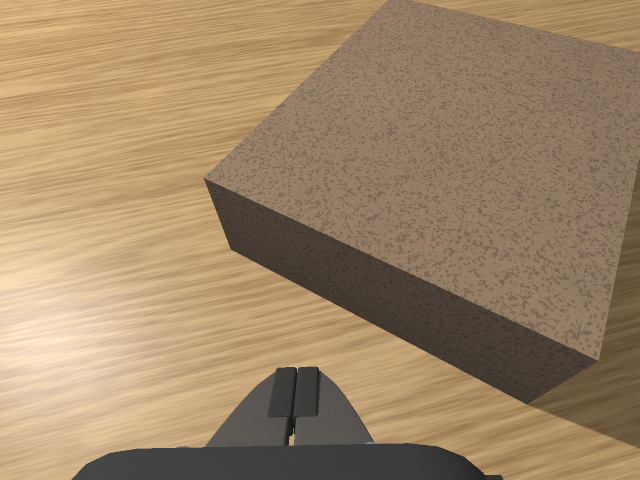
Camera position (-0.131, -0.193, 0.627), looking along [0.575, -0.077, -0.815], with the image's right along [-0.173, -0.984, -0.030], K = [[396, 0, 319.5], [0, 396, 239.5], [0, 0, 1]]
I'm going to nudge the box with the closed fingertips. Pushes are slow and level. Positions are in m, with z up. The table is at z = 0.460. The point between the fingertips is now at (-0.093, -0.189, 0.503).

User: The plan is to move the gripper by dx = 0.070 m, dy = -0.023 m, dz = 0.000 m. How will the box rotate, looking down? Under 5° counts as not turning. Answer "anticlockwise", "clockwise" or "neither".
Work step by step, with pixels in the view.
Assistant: The push goes from (297, 376) to (329, 198).
In the view, it goes mostly up.
The center of mass is at (444, 153). Projected to the push's height, it's at (452, 126).
The push's line passes left of the center of mass.
Pushing up, left of the center of mass, turns it clockwise.
Answer: clockwise
